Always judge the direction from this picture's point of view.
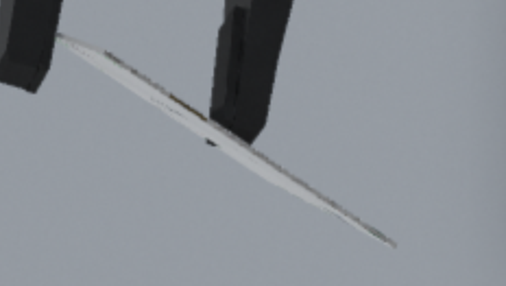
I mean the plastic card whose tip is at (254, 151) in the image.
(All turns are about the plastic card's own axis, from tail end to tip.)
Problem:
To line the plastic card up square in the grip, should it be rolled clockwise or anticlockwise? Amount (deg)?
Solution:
Anticlockwise, 17°
